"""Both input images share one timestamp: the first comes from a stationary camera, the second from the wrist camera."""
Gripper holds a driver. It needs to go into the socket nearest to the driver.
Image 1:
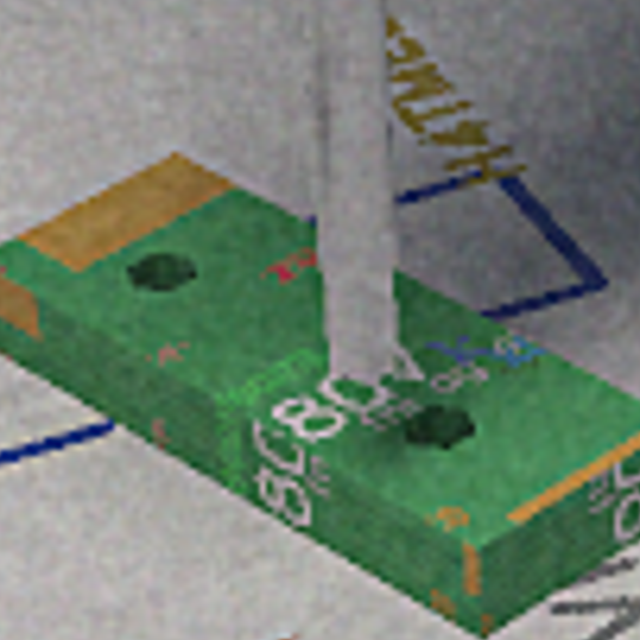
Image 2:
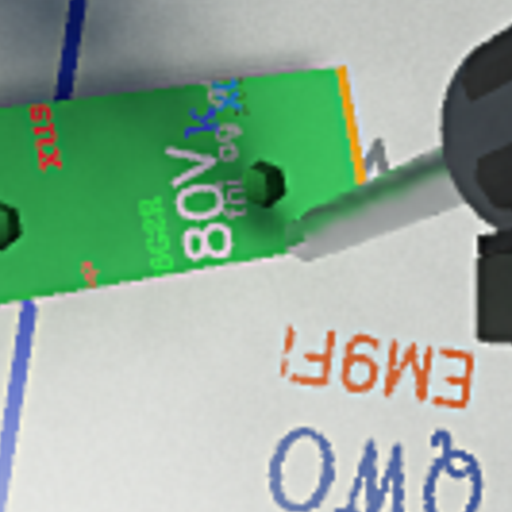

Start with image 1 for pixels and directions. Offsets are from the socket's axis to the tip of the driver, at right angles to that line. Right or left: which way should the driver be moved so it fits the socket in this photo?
right

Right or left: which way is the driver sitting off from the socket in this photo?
left

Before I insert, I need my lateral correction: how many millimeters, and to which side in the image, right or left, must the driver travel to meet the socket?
6.0 mm, right

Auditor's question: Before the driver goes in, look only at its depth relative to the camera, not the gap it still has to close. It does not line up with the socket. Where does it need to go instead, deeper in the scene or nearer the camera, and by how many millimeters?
Deeper in the scene, 5.9 mm

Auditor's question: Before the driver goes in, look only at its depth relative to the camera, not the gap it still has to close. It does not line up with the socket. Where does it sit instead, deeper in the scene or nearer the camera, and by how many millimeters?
Nearer the camera, 5.9 mm

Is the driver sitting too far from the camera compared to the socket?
No

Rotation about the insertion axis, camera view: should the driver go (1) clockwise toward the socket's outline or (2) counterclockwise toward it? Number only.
2

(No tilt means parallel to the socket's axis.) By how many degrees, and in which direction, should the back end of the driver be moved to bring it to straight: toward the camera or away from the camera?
5°, toward the camera

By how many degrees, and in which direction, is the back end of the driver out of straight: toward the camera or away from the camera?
5°, away from the camera
